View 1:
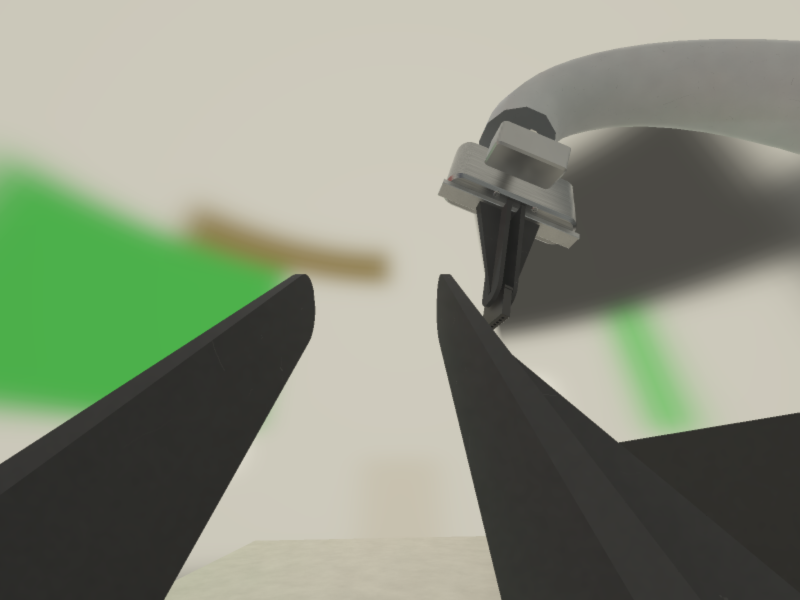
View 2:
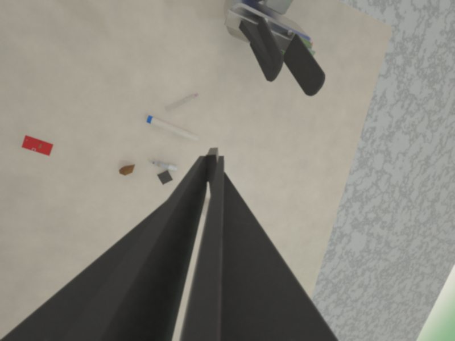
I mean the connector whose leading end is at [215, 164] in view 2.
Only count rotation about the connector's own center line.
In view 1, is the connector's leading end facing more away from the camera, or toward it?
Toward
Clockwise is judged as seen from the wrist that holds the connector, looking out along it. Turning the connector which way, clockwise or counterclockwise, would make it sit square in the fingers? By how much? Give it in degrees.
4° clockwise
